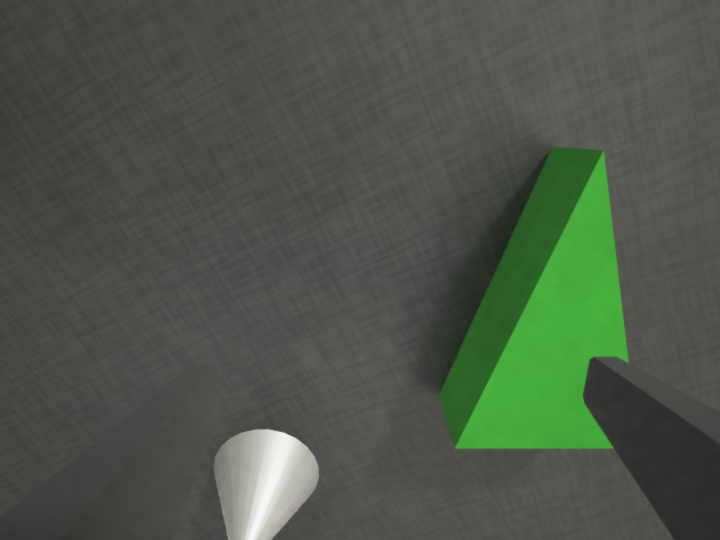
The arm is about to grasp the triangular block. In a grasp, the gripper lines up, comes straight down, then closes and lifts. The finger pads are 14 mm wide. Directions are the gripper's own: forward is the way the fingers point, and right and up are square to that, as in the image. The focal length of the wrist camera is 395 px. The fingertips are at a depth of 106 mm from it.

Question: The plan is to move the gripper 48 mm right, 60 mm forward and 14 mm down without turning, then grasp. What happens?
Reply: It's held firmly, and lifts cleanly.

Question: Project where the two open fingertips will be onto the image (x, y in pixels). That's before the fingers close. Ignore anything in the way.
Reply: [385, 325] and [619, 320]
